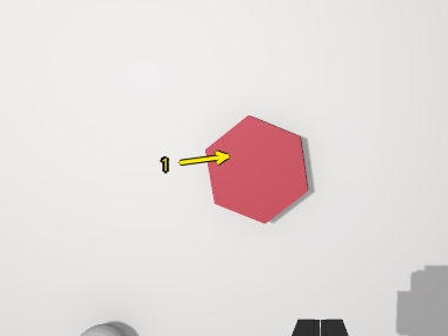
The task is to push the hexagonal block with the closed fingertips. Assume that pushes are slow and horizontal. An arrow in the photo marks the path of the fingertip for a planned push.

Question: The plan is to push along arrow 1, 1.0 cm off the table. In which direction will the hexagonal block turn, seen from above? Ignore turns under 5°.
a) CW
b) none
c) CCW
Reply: a
